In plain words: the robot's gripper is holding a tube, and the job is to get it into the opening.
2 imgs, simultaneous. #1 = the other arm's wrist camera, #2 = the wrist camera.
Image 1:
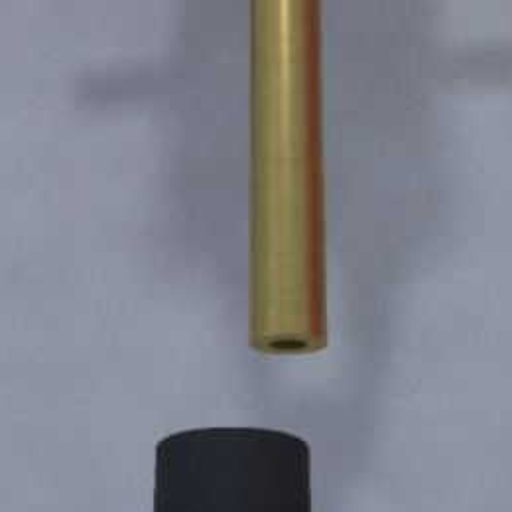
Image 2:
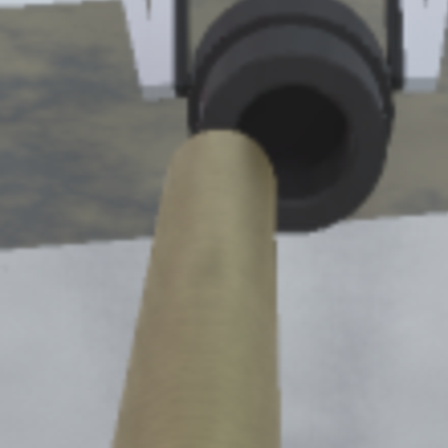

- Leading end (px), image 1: (288, 344)
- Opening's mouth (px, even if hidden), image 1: (232, 446)
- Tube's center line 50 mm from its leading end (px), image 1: (285, 29)
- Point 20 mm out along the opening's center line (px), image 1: (234, 308)
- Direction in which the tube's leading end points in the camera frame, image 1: [0.00, 0.96, -0.29]
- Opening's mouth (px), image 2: (292, 145)
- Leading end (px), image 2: (219, 183)
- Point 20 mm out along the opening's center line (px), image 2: (296, 207)
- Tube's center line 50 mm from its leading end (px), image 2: (206, 338)
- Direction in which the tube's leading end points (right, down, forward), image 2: [0.00, -0.09, 1.00]
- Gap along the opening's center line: 14.3 mm
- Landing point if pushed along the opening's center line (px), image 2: (222, 140)
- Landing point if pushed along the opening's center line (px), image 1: (289, 445)
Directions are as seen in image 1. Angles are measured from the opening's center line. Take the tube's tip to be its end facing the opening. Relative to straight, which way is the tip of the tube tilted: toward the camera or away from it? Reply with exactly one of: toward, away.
away
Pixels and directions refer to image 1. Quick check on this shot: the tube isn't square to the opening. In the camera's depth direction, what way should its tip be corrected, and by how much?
Toward the camera, 5.2°
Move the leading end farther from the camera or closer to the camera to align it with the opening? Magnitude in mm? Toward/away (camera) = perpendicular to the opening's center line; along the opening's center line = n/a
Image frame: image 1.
Farther, 0.8 mm
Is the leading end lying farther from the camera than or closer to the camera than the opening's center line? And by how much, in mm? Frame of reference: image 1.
Closer, 0.8 mm
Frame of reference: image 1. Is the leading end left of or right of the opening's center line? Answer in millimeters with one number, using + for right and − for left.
+7.5
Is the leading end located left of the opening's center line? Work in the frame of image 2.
Yes
